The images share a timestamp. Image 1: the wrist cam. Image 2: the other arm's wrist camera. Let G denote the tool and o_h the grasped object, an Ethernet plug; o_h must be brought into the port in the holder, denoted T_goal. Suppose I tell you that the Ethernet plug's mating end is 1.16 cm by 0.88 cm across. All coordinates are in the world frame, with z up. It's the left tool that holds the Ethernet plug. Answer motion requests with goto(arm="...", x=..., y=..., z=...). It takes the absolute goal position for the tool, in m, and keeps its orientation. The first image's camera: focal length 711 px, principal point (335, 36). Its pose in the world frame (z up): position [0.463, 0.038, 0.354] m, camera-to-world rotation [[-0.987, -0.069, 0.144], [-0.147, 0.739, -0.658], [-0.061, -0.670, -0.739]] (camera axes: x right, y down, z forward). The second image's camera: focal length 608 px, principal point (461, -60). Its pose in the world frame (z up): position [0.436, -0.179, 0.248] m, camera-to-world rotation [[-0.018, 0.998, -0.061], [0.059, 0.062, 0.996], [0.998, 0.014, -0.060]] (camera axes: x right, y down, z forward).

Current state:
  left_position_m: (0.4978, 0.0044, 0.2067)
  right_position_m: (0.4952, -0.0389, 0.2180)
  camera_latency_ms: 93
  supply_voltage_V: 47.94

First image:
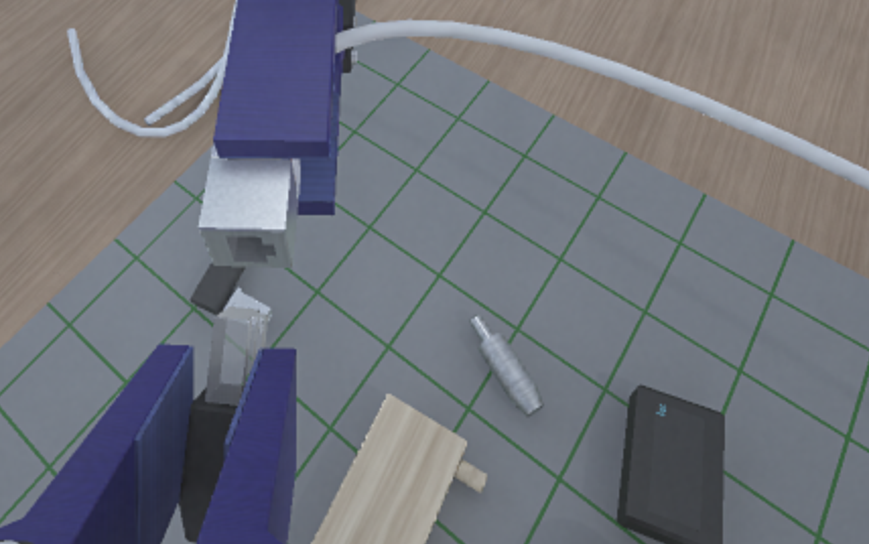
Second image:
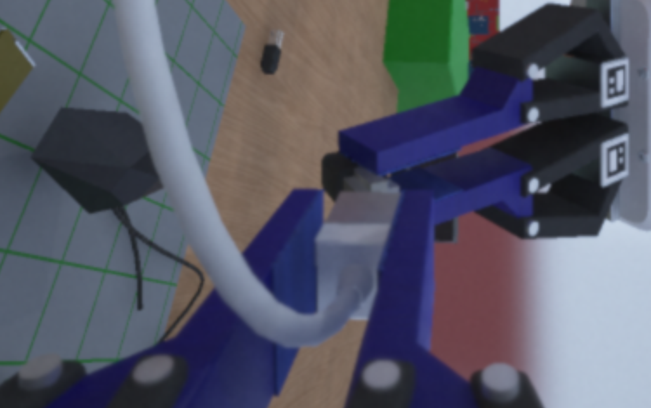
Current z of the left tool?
0.2067
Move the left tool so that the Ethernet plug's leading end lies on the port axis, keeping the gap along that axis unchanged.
goto(arm="left", x=0.4974, y=0.0044, z=0.2081)
